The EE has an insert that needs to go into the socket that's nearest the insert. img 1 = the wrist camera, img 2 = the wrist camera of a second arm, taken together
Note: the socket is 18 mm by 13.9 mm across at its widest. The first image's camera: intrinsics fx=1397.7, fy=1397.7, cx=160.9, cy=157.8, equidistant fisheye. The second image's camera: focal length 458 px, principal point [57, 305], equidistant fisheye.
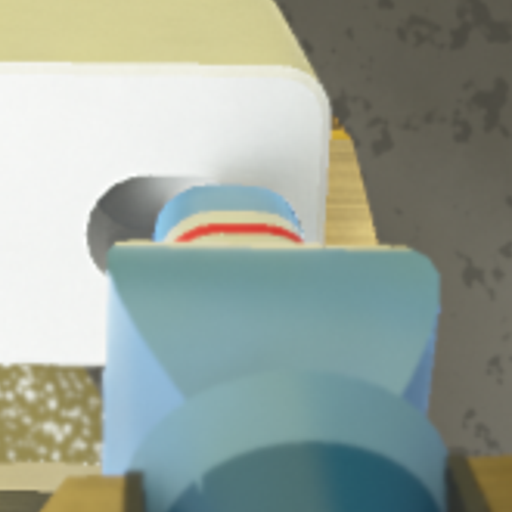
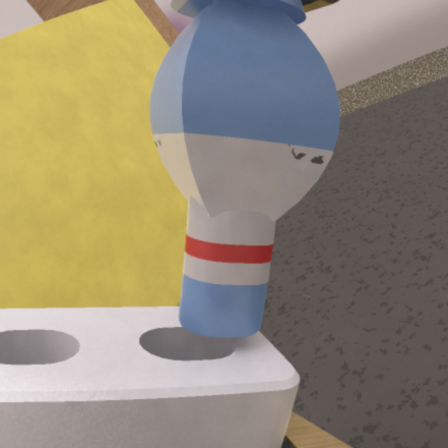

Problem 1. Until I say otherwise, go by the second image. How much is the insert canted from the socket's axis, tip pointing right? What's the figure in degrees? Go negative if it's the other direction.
0
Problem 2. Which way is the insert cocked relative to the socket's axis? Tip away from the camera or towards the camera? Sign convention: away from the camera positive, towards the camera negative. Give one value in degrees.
-1
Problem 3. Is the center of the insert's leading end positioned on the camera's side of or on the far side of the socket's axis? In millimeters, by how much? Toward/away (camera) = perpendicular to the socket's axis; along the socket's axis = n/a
3.3 mm to the far side
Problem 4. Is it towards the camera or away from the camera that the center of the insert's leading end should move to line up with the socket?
Towards
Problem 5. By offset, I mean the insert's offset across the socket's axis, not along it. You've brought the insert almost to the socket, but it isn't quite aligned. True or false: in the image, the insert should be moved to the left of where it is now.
True
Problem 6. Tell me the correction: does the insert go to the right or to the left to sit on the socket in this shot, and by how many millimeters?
To the left, 5.4 millimeters
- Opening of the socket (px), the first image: [168, 235]
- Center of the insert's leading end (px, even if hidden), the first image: [227, 234]
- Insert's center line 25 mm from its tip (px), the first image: [249, 326]
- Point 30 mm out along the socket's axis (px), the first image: [177, 349]
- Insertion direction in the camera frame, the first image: [-0.02, -0.29, 0.96]
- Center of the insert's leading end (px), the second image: [219, 324]
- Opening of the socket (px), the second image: [187, 342]
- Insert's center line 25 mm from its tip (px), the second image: [234, 187]
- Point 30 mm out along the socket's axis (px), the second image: [202, 173]
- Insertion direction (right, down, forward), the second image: [0.00, 0.93, 0.36]
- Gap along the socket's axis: 2.8 mm
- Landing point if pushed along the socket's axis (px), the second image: [217, 338]
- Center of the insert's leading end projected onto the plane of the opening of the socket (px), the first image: [225, 226]
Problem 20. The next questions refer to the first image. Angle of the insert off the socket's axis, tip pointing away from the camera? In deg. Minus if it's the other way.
0
